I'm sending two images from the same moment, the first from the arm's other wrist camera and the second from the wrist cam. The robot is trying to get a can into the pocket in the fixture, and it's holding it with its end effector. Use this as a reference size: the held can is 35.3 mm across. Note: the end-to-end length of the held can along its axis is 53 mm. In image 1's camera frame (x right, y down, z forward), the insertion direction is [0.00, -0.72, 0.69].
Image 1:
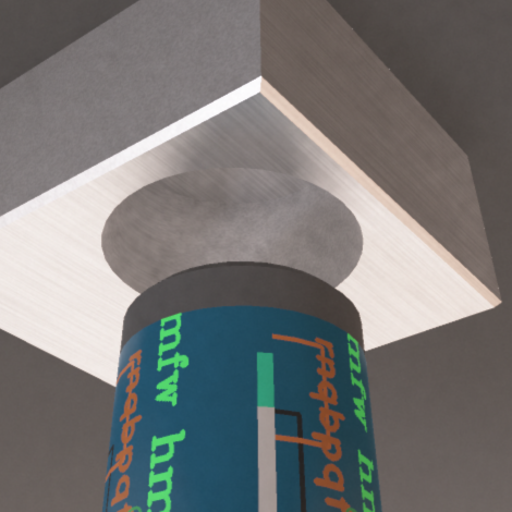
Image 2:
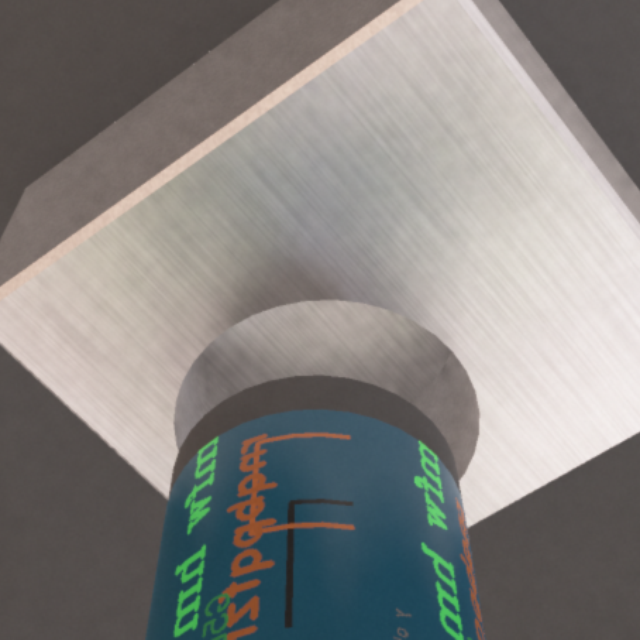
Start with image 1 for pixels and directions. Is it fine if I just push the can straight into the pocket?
Yes. It's lined up and straight, so guide it straight in.
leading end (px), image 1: (242, 318)
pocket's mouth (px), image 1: (232, 249)
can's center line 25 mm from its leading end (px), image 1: (242, 492)
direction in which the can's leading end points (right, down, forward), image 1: [0.00, -0.72, 0.69]
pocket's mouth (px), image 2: (326, 428)
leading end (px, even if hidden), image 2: (315, 479)
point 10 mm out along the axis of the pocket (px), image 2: (327, 482)
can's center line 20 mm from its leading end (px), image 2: (315, 614)
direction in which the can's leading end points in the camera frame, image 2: [0.00, -0.41, 0.91]
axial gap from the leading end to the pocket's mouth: 11 mm
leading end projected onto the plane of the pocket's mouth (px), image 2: (315, 418)
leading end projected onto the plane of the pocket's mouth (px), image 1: (242, 255)
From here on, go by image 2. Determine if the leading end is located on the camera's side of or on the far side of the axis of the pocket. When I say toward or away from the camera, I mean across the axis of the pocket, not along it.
camera's side
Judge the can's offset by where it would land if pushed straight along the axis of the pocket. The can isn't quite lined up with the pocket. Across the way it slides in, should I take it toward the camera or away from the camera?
away
